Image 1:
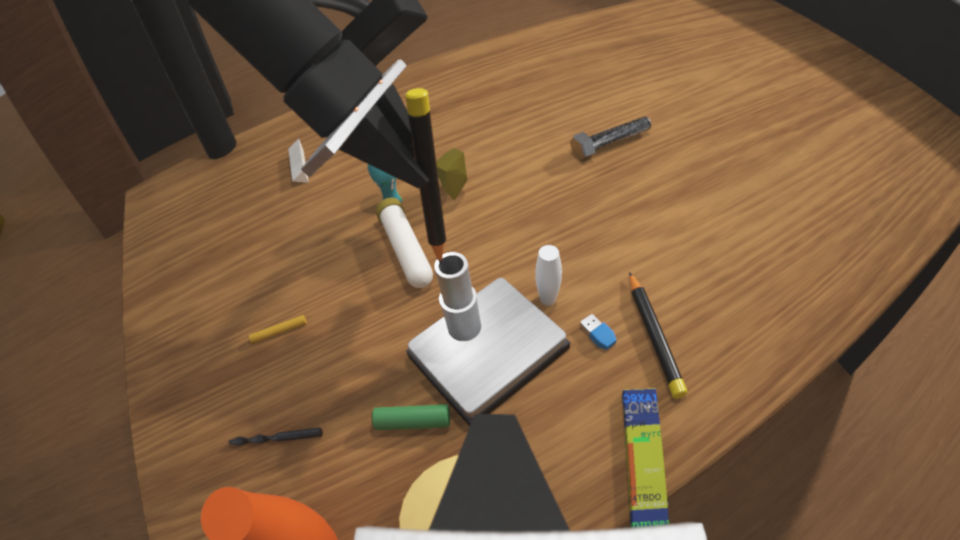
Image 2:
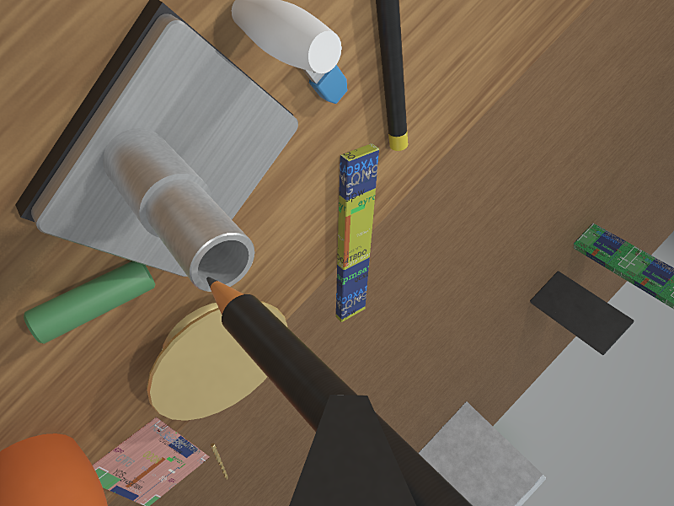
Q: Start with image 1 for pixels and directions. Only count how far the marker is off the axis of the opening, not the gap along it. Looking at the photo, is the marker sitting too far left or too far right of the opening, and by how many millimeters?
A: Too far left, 6.1 mm
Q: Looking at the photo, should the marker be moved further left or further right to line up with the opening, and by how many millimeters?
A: Further right, 6.1 mm
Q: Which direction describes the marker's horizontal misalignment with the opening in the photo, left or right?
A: Left
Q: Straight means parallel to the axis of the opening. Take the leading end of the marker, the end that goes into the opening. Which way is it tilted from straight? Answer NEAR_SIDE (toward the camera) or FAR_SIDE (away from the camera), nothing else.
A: NEAR_SIDE
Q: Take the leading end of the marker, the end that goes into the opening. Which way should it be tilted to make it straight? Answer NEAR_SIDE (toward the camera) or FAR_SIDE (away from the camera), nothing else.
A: FAR_SIDE
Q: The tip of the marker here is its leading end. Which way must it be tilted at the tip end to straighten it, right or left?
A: right
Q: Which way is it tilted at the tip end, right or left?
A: left
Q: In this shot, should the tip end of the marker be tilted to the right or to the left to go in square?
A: It should be tilted to the right.
